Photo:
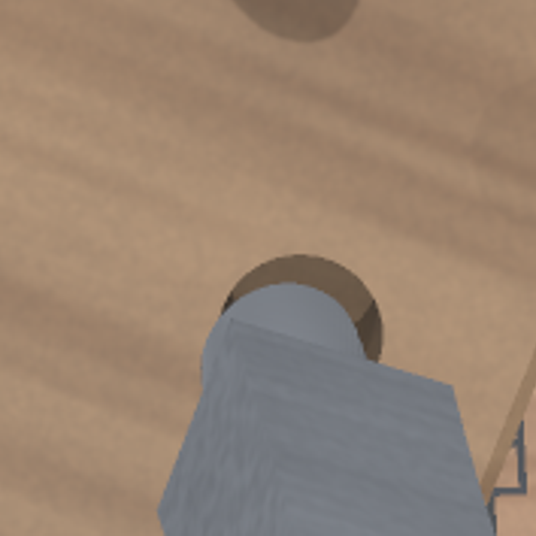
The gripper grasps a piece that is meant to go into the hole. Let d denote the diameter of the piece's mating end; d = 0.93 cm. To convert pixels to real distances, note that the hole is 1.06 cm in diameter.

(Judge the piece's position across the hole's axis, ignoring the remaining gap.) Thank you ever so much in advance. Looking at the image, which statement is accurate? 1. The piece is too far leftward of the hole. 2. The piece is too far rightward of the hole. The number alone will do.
1
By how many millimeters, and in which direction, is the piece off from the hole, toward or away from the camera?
4.9 mm toward the camera
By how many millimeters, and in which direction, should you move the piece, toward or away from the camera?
4.9 mm away from the camera
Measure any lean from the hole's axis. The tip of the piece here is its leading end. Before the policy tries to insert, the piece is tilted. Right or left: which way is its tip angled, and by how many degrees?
Left, 10 degrees
